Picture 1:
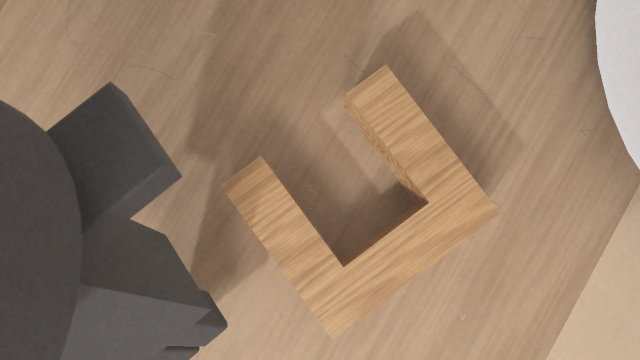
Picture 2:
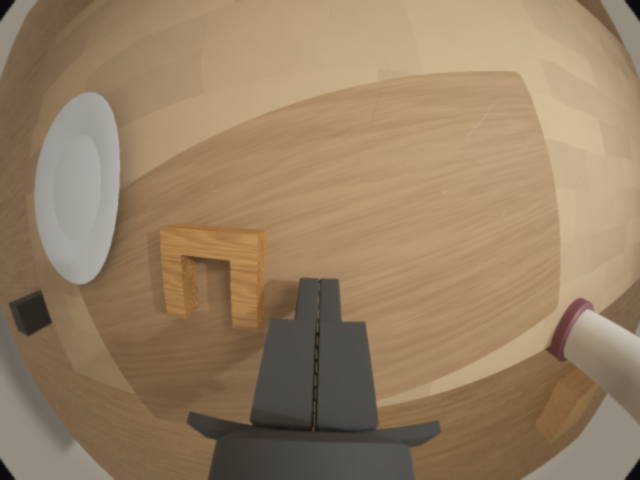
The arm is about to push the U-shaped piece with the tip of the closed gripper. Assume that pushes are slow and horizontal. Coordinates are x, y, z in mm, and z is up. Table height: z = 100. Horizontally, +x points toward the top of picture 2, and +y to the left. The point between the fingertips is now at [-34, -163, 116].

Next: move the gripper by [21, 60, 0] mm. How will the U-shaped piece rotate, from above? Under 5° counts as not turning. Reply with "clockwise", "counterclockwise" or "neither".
counterclockwise
